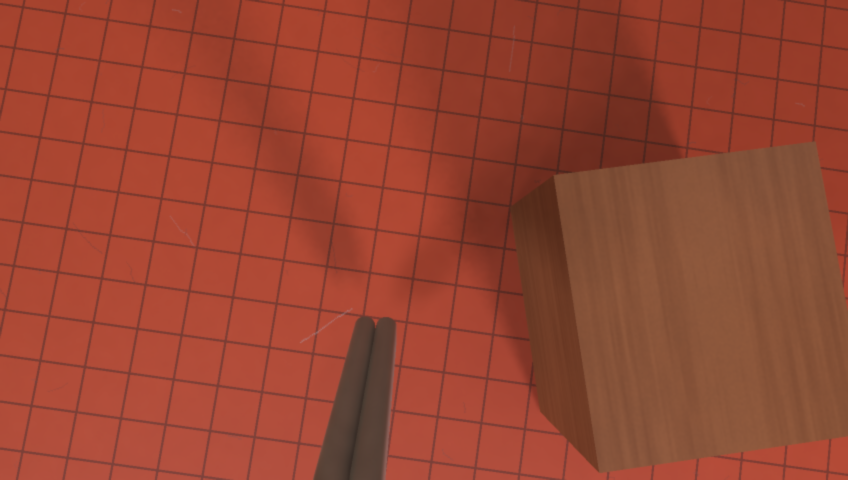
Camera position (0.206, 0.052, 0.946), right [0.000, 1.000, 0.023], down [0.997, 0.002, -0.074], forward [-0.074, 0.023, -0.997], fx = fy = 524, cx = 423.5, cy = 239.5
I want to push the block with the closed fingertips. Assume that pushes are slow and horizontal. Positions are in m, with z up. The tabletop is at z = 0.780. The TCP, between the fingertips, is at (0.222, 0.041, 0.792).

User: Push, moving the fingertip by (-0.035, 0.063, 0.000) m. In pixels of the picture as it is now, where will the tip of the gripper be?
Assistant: (589, 215)

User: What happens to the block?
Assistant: It slides, and turns clockwise by about 25° (seen from above).
